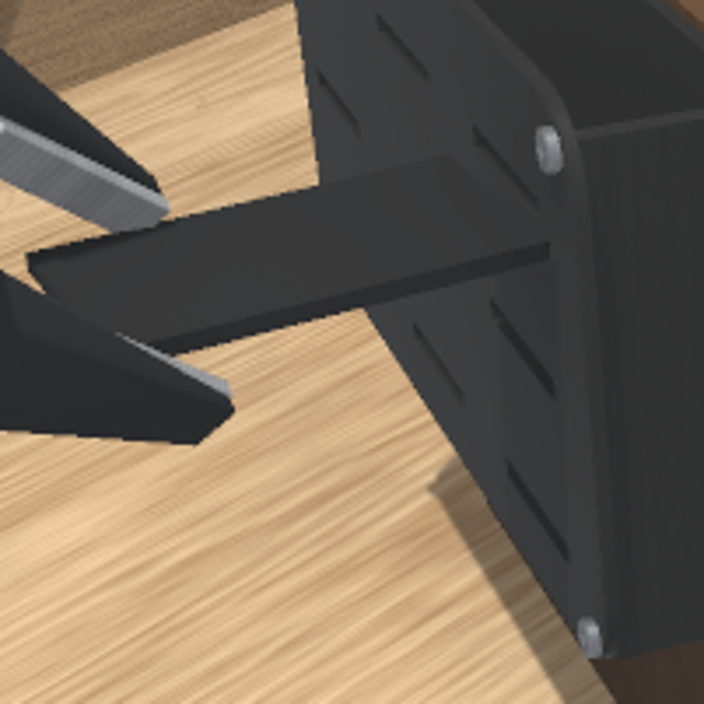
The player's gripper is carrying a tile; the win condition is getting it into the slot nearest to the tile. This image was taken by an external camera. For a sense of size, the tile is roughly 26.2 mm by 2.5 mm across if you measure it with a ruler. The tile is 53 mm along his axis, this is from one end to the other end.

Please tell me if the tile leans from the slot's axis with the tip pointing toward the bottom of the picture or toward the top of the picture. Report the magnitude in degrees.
3° up
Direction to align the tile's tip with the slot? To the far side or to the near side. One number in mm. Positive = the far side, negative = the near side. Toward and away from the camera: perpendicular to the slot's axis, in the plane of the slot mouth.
+6.2
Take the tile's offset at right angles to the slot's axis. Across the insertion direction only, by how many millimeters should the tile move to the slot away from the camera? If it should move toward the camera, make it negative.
+6.2 mm
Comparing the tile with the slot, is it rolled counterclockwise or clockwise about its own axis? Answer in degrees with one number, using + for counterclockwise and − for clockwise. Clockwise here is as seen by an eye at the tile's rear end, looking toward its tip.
-4
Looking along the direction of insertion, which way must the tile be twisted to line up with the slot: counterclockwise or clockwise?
counterclockwise
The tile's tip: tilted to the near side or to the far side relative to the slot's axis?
Far side
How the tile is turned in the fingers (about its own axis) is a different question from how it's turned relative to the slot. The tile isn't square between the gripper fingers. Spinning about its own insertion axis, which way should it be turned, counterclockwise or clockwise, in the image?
clockwise
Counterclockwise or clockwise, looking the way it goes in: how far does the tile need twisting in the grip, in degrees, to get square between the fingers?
clockwise, 22 degrees
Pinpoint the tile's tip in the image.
[498, 205]
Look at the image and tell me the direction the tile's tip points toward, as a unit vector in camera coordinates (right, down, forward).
[0.84, -0.31, 0.45]
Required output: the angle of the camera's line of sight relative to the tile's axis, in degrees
67
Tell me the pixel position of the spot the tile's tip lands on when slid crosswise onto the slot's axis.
[480, 176]
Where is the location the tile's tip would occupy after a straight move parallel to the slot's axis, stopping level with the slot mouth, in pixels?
[523, 201]
